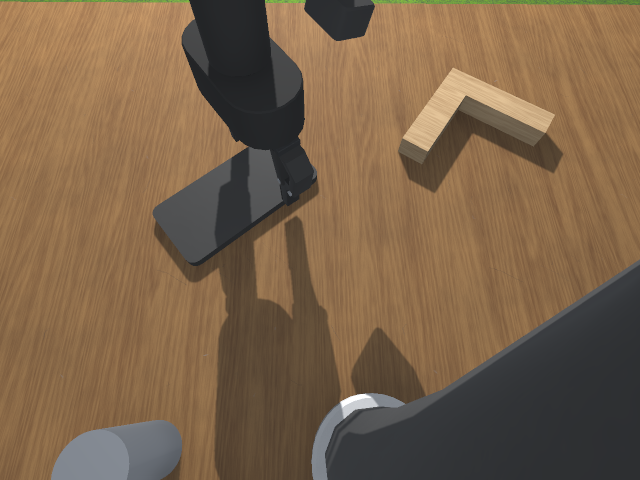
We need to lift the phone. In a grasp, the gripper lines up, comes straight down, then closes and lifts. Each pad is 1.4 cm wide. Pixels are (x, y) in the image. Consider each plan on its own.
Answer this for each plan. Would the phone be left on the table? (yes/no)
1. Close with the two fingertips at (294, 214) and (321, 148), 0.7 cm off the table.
yes
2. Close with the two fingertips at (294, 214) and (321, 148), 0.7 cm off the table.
yes
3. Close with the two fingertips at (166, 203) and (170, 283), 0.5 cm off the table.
yes
